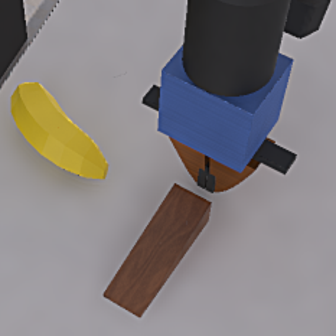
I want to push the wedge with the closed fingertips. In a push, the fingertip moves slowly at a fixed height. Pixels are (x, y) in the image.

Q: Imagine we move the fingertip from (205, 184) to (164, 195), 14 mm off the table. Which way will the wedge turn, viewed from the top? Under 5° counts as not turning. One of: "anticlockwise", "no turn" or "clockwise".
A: anticlockwise
